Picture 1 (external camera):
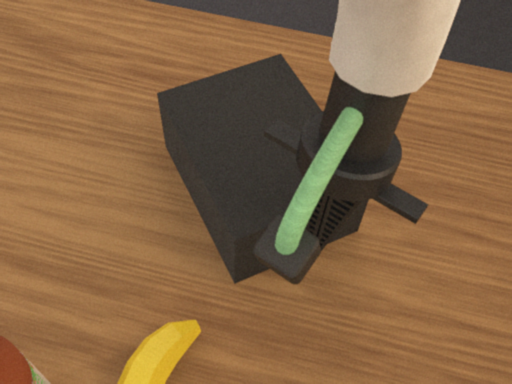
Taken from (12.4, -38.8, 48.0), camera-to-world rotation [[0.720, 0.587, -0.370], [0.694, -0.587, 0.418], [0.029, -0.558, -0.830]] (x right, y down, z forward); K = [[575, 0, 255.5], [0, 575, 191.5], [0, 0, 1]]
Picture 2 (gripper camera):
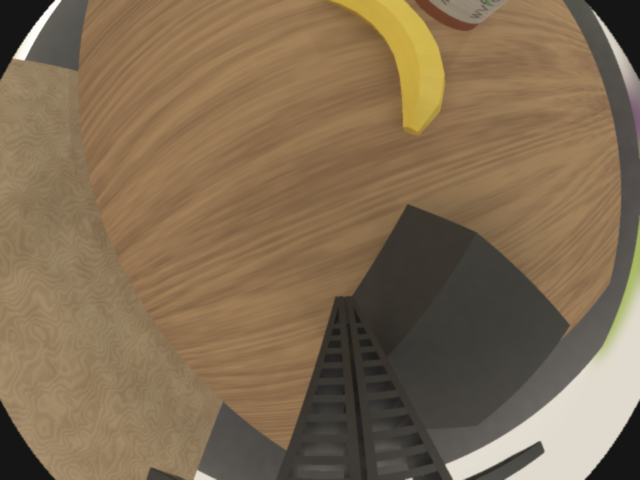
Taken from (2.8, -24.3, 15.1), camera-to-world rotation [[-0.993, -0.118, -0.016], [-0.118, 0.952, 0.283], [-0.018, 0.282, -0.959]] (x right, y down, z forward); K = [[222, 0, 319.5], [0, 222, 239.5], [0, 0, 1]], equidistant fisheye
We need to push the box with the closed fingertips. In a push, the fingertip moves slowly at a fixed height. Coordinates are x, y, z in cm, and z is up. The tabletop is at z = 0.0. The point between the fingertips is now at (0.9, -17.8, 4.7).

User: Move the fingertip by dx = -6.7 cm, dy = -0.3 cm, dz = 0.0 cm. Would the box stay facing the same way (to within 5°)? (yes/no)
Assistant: no
